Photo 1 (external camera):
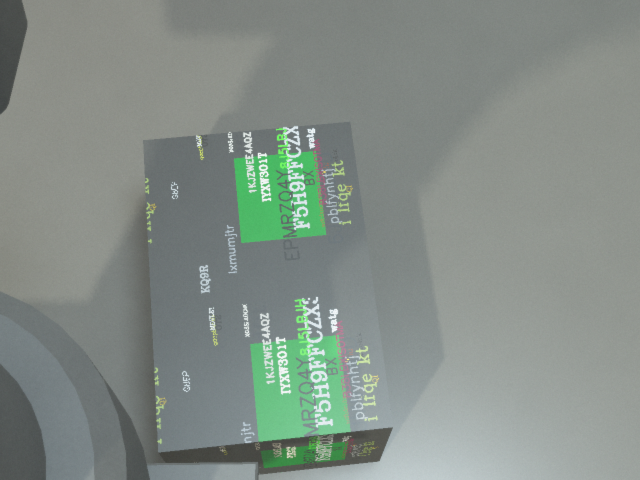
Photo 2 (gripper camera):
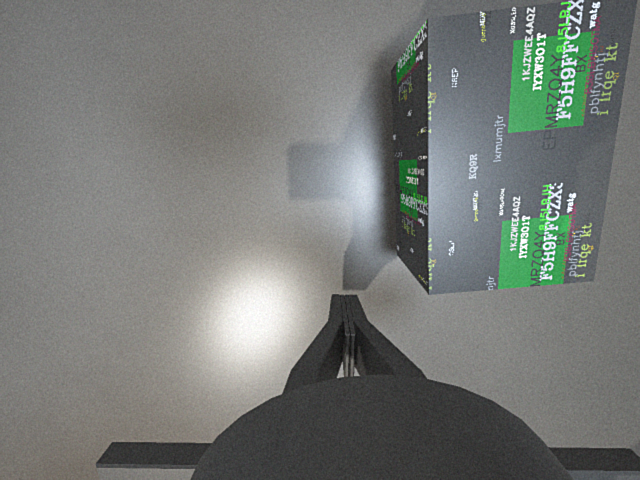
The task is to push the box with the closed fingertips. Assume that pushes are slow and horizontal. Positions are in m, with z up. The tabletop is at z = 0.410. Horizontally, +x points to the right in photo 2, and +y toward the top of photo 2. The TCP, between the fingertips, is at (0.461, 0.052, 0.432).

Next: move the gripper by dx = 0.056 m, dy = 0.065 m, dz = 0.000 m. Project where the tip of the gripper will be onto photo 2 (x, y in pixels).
(471, 183)

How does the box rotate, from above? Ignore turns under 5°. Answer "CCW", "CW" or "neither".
CCW
